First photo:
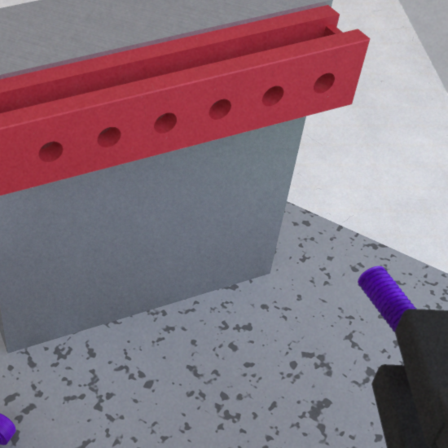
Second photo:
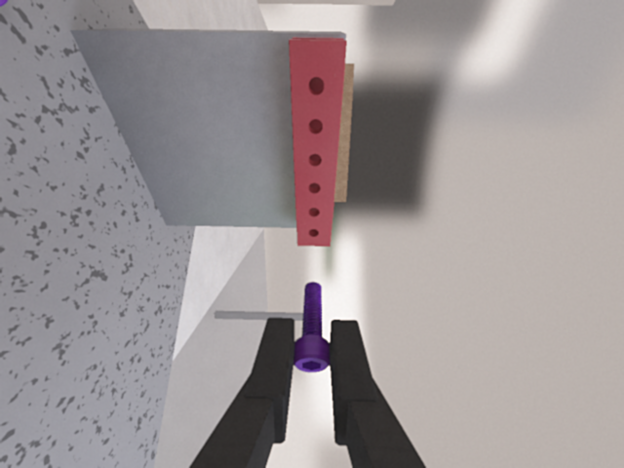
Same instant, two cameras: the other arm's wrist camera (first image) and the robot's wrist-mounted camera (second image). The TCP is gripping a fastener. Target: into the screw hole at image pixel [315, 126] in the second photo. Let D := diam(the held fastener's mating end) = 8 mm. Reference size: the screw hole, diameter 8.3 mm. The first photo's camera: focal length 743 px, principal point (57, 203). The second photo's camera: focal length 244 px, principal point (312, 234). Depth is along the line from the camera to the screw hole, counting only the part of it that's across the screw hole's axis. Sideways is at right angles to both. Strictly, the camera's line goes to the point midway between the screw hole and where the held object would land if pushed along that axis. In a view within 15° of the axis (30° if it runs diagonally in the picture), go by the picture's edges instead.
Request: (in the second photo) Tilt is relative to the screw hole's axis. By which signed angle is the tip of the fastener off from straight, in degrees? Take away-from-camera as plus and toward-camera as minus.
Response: +3°
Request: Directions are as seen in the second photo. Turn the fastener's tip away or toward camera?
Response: toward
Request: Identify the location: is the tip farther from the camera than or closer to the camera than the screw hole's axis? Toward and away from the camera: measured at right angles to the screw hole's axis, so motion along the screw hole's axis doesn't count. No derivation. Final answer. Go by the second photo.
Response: farther
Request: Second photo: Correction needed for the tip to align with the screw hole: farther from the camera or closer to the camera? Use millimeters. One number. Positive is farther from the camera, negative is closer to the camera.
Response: -42.3
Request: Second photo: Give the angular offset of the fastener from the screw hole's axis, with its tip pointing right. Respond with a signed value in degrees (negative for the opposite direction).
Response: 0
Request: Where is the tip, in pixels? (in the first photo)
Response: (370, 275)
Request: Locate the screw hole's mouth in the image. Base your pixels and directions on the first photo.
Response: (109, 137)
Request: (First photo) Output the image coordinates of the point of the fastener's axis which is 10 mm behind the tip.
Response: (392, 304)
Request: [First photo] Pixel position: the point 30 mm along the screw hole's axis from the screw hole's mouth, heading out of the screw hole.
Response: (145, 195)
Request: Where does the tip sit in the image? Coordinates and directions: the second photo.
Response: (313, 286)
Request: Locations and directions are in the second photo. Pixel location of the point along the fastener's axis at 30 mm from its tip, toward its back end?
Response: (311, 355)
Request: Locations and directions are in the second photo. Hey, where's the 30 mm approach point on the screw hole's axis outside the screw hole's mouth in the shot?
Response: (315, 147)
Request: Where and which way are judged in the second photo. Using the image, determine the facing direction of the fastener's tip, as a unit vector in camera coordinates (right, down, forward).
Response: [0.02, -0.61, 0.79]
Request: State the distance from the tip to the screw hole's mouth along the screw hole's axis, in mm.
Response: 80.6 mm
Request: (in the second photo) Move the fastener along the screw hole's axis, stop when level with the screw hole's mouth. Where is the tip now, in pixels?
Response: (315, 190)
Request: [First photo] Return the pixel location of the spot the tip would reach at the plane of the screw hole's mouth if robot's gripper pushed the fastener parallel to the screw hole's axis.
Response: (225, 106)
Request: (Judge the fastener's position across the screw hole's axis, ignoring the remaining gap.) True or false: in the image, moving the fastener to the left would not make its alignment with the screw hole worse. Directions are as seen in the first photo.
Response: True
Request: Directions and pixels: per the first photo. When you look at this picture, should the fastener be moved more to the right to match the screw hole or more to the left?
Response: left
